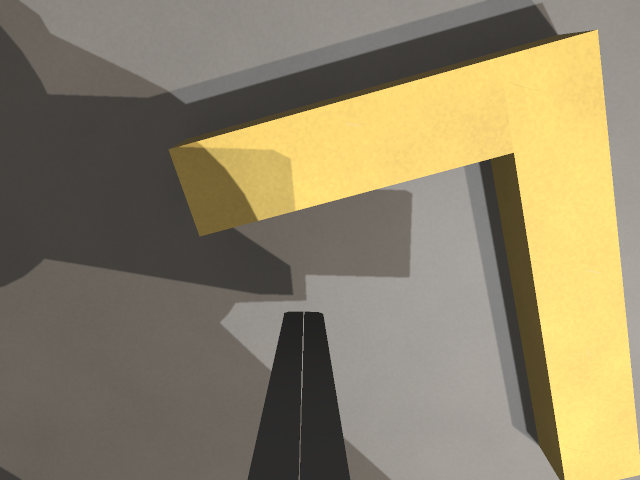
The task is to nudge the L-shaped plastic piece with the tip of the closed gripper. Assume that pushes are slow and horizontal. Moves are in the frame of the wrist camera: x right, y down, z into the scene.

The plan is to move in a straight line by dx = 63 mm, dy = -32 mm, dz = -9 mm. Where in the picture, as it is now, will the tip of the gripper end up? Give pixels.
(612, 169)

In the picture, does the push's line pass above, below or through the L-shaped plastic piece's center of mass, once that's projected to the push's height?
Through it

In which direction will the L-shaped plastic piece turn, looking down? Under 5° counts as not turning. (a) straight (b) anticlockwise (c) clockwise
a
